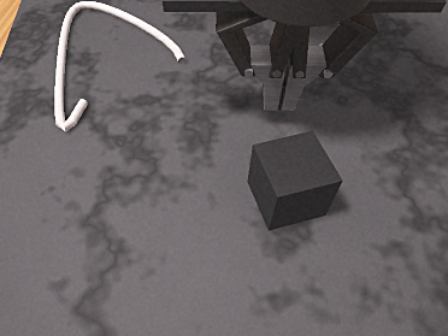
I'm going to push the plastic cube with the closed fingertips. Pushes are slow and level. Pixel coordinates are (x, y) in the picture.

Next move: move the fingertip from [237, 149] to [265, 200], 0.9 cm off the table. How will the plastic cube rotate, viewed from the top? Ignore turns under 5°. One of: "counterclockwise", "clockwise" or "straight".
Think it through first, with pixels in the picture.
In the picture, it goes mostly down.
The center of mass is at [290, 181]. Projected to the push's height, it's at [288, 189].
The push's line passes left of the center of mass.
Pushing down, left of the center of mass, turns it counterclockwise.
Answer: counterclockwise
